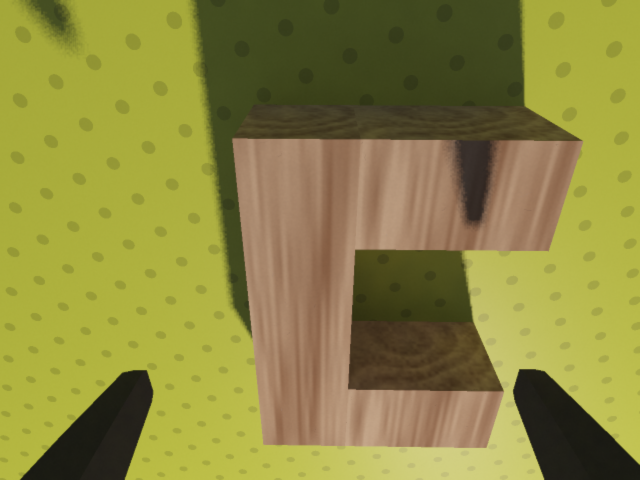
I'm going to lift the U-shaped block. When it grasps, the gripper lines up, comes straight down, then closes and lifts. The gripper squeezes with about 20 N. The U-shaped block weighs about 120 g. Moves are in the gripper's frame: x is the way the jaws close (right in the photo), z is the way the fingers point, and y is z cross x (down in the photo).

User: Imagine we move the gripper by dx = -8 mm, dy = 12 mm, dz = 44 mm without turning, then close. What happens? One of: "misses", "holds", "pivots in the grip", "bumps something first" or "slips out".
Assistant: holds

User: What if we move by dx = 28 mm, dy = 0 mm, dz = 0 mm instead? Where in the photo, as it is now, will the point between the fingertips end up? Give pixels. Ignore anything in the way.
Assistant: (453, 380)

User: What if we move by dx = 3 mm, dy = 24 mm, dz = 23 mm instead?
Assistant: (340, 375)

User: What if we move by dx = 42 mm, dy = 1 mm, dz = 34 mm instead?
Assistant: (470, 294)

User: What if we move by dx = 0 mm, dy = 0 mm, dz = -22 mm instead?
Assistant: (332, 473)

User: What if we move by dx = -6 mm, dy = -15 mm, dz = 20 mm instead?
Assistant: (304, 277)

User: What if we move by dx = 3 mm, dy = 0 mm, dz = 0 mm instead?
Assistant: (343, 380)

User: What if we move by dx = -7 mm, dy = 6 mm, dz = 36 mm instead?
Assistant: (306, 302)
